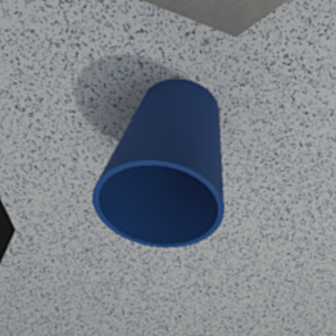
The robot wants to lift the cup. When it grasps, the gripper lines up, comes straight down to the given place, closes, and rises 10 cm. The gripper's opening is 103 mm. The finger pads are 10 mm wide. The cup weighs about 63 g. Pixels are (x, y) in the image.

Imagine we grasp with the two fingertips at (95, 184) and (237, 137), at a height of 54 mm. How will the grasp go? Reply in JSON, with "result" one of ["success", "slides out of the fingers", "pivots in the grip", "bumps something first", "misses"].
{"result": "success"}
